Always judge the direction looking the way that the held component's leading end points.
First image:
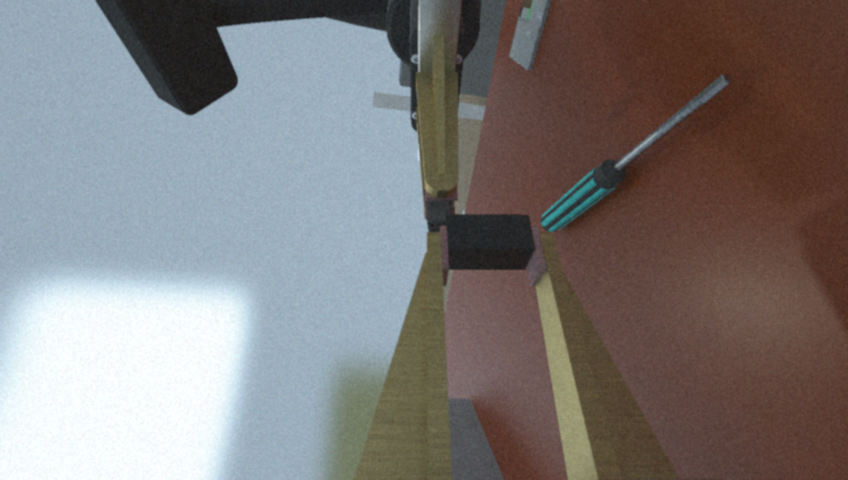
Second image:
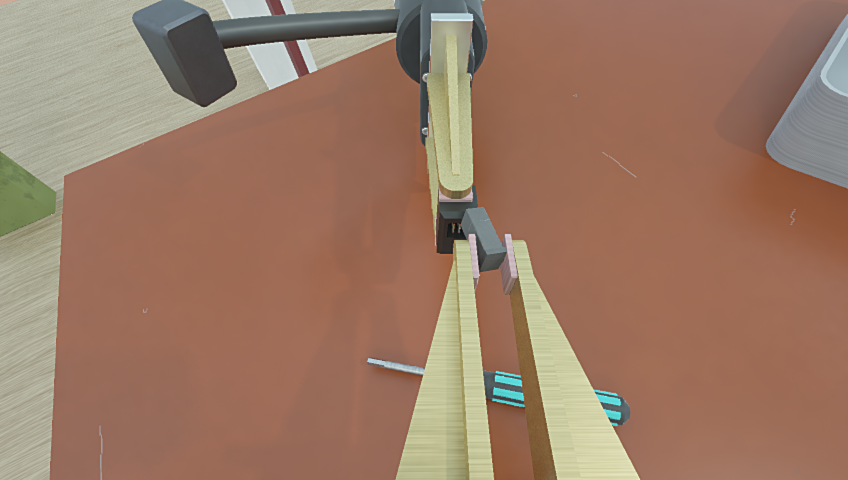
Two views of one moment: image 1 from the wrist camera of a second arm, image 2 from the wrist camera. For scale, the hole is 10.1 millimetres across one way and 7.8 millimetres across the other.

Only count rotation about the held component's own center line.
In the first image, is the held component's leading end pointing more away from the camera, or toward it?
Toward
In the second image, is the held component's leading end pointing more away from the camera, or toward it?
Away
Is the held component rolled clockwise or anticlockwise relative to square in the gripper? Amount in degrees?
8.2° clockwise
